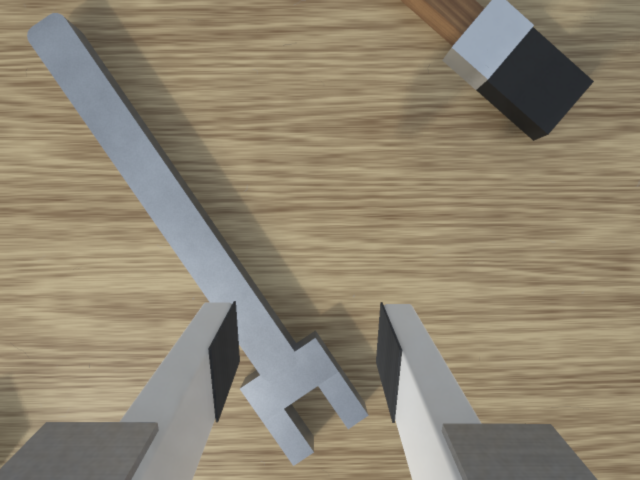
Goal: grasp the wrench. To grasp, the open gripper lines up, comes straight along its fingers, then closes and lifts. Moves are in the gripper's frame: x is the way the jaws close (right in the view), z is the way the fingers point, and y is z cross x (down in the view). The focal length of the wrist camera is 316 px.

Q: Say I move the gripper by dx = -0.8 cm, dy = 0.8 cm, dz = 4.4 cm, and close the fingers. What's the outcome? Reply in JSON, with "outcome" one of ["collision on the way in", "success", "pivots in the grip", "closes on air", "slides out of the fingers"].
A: {"outcome": "closes on air"}
